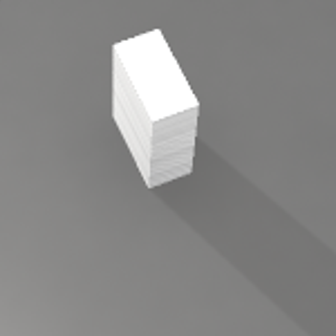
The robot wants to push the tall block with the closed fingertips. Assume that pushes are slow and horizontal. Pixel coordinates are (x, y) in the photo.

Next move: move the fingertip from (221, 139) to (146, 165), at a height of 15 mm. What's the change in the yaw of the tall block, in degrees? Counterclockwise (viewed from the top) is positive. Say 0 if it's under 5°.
-48
